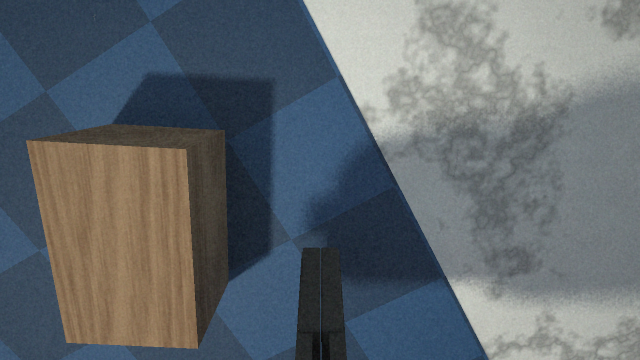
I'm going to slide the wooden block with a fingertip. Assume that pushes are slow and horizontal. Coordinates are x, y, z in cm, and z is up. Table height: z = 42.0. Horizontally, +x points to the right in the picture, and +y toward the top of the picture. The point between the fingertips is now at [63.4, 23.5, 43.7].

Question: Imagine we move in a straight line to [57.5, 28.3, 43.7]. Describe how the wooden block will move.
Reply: It slides, and turns counterclockwise by about 30° (seen from above).

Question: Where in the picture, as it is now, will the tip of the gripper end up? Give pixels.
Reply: [148, 144]

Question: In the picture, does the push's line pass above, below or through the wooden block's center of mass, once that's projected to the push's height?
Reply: Above it

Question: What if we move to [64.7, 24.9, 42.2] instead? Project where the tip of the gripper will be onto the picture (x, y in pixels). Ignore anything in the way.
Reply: [352, 218]

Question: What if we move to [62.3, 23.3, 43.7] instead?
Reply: [291, 271]

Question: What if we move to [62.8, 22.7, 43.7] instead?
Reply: [304, 285]

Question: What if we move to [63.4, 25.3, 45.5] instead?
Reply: [320, 247]

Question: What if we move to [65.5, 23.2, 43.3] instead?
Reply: [373, 268]
